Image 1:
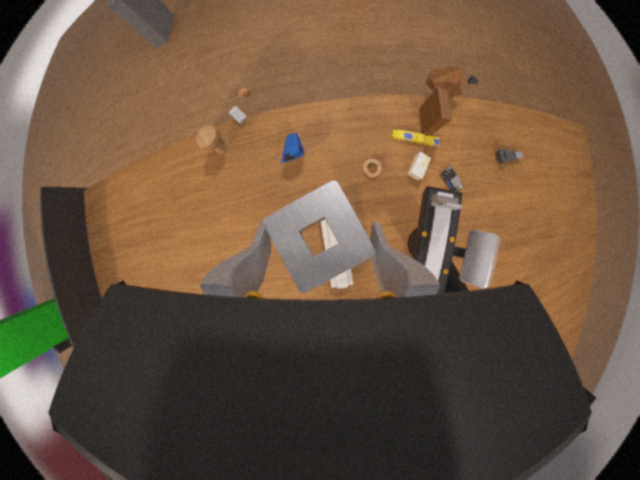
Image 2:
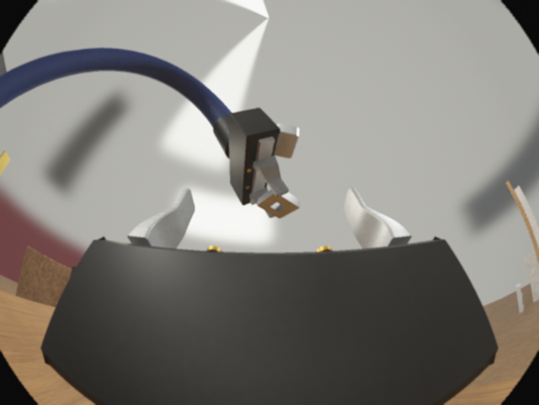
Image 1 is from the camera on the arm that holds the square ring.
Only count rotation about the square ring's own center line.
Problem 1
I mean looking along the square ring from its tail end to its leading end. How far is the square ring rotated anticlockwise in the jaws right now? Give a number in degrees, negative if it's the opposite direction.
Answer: 28

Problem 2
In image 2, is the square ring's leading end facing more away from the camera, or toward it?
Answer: Toward
